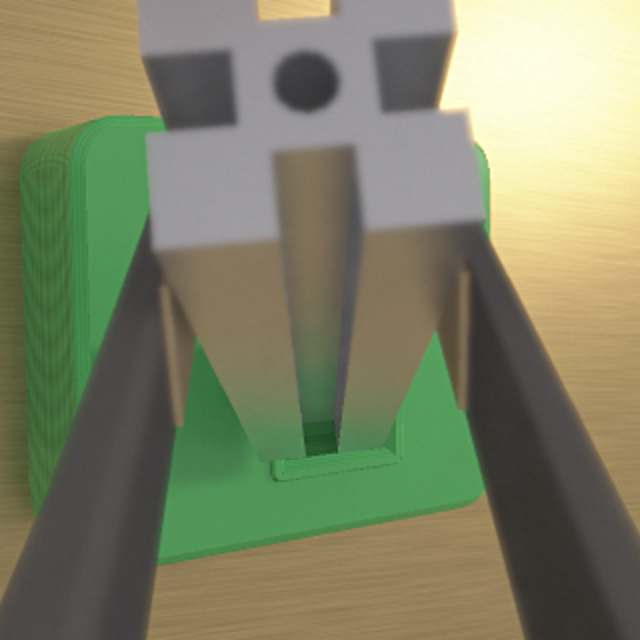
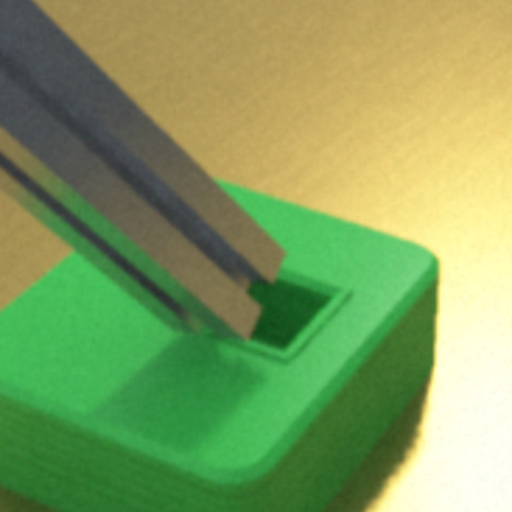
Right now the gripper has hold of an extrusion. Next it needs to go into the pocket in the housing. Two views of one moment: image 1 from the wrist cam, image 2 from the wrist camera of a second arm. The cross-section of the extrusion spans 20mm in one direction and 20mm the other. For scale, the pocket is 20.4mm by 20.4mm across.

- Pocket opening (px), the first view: (339, 397)
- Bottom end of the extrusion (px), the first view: (315, 395)
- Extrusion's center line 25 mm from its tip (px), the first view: (314, 367)
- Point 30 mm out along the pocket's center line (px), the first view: (439, 418)
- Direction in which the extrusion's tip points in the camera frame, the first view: [-0.07, 0.26, 0.96]
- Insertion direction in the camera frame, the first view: [-0.57, -0.02, 0.82]
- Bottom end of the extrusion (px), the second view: (229, 291)
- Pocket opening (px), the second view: (265, 302)
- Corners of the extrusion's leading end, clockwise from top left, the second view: (211, 245), (286, 252), (247, 341), (172, 330)
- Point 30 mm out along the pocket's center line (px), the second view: (260, 179)
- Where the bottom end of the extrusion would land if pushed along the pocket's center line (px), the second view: (231, 324)
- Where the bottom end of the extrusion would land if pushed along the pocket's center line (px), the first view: (291, 390)
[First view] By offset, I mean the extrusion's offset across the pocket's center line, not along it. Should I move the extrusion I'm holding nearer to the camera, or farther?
I should move it farther.
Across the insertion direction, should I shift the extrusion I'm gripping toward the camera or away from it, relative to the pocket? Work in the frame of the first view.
I should shift it away from the camera.
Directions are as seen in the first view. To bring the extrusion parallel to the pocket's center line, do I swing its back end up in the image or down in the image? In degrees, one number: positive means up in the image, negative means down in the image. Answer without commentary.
-9
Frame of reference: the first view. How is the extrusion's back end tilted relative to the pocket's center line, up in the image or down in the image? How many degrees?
9° up
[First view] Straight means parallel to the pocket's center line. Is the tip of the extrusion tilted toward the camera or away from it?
away
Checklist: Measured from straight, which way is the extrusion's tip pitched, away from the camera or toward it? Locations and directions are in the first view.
The tip is pitched 33° away from the camera.
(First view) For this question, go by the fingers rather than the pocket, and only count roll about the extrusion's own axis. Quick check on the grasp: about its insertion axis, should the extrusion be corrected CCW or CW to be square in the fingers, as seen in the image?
CW
